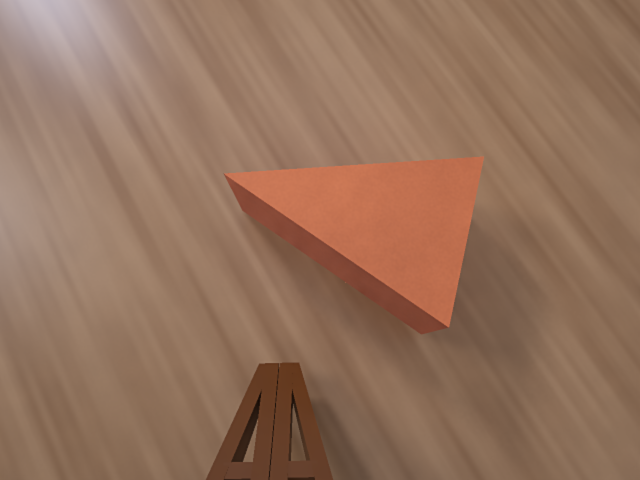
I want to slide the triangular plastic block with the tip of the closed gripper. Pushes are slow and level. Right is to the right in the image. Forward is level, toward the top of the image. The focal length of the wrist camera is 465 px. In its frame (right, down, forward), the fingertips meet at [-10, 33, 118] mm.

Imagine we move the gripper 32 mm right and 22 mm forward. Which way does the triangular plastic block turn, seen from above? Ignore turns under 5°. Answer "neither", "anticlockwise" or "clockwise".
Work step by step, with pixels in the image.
The push goes from [279, 368] to [400, 282].
In the image, it goes mostly right.
The center of mass is at [376, 232]. Projected to the push's height, it's at [374, 238].
The push's line passes below the center of mass.
Pushing right, below the center of mass, turns it counterclockwise.
Answer: anticlockwise
